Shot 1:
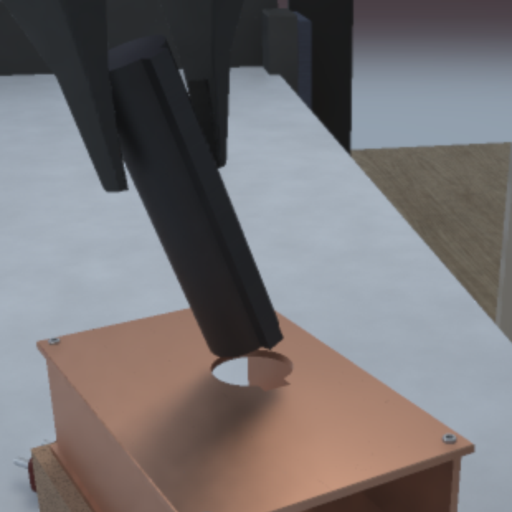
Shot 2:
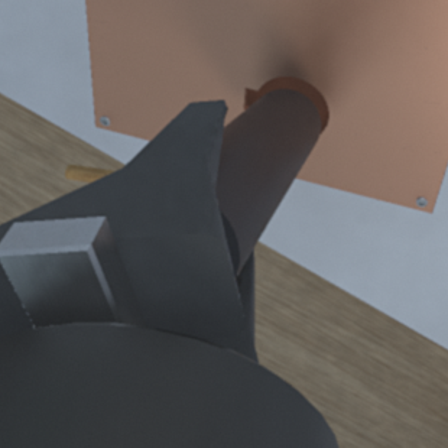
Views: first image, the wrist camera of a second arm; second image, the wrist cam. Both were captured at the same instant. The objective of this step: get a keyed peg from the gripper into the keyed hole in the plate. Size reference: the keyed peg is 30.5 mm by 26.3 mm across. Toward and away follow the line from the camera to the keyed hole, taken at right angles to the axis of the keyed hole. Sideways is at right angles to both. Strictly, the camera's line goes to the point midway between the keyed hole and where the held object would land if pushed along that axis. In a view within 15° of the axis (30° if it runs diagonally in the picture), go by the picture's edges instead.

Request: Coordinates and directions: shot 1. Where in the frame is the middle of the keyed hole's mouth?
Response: [252, 367]
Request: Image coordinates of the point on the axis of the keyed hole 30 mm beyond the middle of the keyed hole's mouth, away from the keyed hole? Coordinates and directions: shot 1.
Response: [249, 288]
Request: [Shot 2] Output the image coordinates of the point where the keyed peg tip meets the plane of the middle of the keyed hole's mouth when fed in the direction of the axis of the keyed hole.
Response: [295, 106]
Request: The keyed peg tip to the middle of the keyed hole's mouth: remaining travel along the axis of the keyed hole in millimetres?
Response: 12.8 mm
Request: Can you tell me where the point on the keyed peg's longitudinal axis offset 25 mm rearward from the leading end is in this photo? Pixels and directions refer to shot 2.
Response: [268, 143]
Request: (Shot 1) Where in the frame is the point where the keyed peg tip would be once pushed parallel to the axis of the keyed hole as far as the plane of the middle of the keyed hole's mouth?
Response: [244, 367]
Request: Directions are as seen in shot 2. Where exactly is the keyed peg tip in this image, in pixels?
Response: [285, 124]
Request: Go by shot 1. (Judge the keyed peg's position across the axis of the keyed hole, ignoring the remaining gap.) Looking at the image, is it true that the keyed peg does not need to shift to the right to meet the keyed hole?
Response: No
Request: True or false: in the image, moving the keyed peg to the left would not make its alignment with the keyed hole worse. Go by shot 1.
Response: False
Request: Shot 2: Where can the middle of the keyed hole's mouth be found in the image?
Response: [291, 110]
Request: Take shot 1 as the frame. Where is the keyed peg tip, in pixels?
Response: [243, 334]
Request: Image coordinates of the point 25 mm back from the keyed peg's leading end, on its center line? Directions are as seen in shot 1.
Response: [218, 275]
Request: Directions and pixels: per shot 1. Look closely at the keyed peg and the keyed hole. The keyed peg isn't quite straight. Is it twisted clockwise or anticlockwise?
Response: anticlockwise
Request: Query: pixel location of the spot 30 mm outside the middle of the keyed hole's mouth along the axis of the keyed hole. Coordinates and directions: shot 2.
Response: [267, 156]
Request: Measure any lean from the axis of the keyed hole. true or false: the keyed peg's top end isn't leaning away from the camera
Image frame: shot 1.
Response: true
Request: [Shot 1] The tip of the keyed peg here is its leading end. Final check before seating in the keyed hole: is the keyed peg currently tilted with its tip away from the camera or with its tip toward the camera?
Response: It is tilted with its tip 8.1° away from the camera.
